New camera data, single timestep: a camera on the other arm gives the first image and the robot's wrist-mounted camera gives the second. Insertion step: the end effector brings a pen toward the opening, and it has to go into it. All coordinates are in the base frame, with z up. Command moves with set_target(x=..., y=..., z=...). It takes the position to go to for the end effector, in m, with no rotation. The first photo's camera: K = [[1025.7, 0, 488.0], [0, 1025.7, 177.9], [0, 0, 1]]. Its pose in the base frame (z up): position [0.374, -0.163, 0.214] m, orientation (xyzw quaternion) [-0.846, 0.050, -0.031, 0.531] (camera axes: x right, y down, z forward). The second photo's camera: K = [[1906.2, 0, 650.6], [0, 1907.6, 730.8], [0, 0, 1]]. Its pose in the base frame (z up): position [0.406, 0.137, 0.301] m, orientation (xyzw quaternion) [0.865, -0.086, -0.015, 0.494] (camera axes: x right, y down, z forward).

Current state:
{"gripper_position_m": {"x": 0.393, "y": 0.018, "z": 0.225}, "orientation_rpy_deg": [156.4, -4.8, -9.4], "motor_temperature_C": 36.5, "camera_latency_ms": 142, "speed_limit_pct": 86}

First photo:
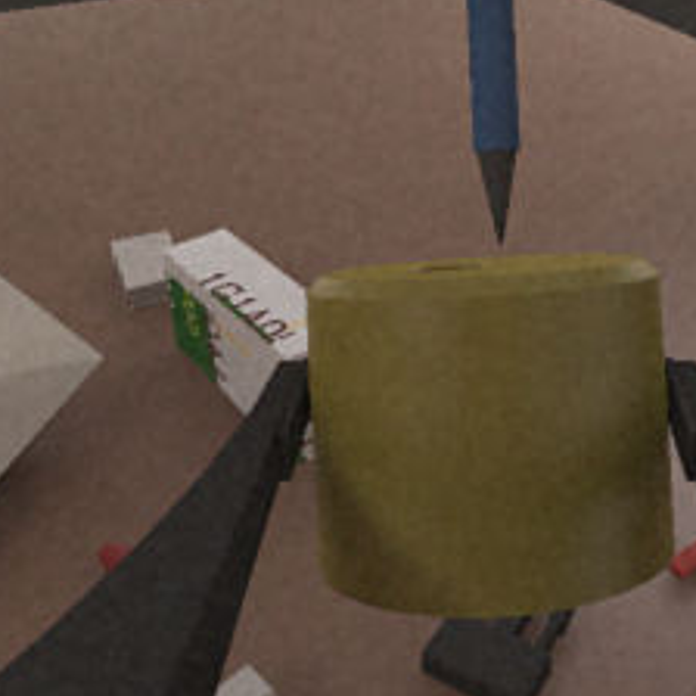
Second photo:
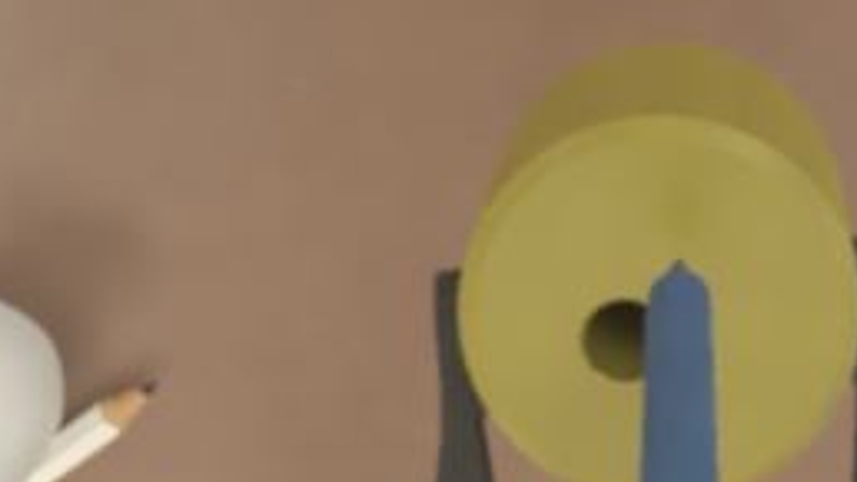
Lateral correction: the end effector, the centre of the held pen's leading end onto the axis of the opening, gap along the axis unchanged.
set_target(x=0.385, y=0.009, z=0.229)
